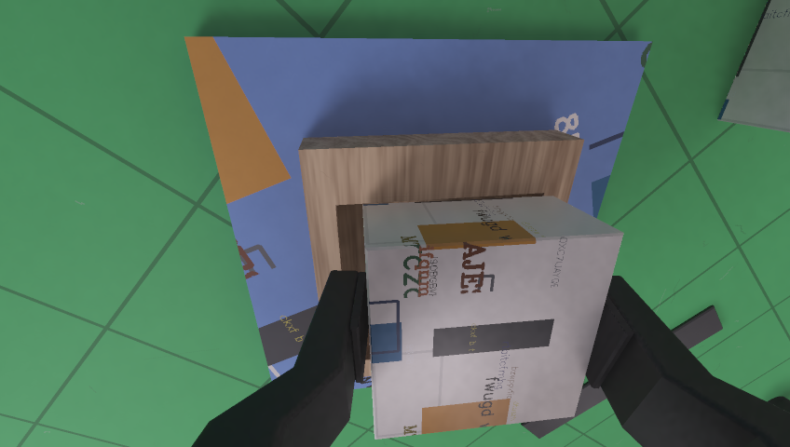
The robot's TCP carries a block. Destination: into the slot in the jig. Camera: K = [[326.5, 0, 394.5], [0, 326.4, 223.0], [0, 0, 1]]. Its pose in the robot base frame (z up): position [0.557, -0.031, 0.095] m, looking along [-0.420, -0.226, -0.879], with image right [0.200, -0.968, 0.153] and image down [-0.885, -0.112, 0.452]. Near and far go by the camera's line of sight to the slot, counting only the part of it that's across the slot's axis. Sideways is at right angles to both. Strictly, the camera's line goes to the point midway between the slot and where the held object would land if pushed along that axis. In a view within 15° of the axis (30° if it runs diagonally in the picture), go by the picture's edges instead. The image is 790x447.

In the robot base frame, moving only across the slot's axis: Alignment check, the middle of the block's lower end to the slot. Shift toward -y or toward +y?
+y

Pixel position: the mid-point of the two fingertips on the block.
(470, 301)

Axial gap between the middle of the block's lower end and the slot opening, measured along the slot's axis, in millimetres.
4.5 mm

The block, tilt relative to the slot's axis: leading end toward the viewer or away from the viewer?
Away

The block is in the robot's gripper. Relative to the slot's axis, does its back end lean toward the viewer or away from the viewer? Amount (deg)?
Toward, 6 degrees

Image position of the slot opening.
(437, 285)

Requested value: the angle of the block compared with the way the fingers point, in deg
14 degrees

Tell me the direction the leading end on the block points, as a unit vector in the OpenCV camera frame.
[-0.11, -0.37, 0.92]

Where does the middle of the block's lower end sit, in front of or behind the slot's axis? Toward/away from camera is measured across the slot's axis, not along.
In front

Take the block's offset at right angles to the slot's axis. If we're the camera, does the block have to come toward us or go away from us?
away from us

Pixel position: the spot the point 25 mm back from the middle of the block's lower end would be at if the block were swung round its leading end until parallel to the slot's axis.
(489, 351)

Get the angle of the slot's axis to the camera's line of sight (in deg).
41 degrees

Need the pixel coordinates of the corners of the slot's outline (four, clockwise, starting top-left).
(335, 205), (544, 192), (510, 342), (349, 362)

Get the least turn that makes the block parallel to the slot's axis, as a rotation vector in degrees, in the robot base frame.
[4, -5, 0]

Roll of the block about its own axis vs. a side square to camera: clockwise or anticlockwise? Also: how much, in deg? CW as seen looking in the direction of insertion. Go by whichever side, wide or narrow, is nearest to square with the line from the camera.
Clockwise, 26 degrees

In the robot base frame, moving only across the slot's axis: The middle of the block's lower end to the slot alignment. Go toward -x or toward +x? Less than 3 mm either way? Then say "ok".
-x

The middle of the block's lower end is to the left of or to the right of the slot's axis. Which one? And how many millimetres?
Right, 4.7 mm

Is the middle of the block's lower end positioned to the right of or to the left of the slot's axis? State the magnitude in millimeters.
Right, 4.7 mm

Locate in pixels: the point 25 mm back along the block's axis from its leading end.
(486, 344)

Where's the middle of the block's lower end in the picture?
(454, 283)

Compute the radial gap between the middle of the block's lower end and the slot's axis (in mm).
5.2 mm
